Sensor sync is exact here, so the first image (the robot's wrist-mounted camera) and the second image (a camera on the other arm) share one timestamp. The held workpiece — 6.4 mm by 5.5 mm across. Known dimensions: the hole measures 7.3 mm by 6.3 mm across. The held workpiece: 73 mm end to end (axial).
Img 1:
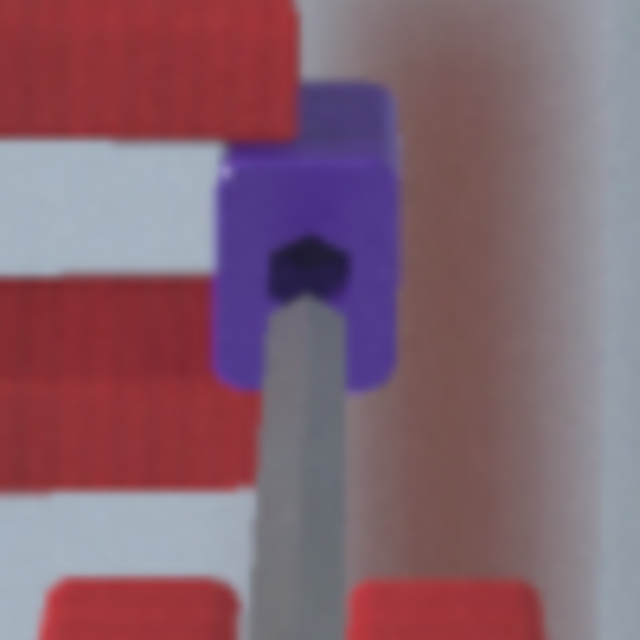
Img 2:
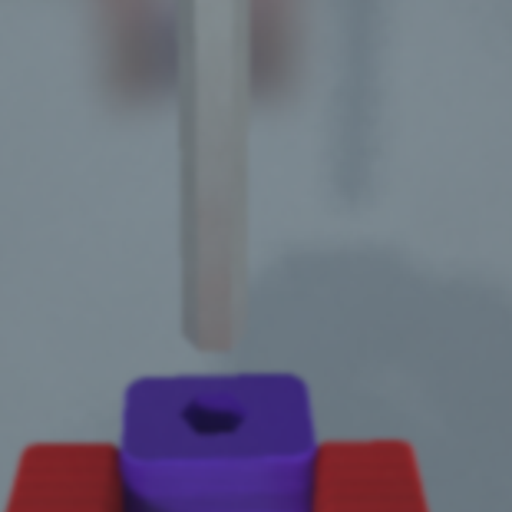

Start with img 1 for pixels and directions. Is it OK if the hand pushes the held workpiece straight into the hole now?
Yes. It's lined up and straight, so slide it straight in.
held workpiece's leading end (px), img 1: [306, 333]
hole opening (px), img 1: [309, 275]
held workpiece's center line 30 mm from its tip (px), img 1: [298, 572]
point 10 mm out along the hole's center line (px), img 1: [306, 339]
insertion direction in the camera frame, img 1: [-0.04, -0.29, 0.96]
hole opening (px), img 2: [214, 413]
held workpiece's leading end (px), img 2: [214, 337]
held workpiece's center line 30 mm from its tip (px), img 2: [213, 57]
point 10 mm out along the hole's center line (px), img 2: [214, 330]
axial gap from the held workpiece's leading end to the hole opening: 9 mm
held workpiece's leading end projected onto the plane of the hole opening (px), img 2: [214, 413]
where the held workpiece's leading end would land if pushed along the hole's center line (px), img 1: [309, 275]
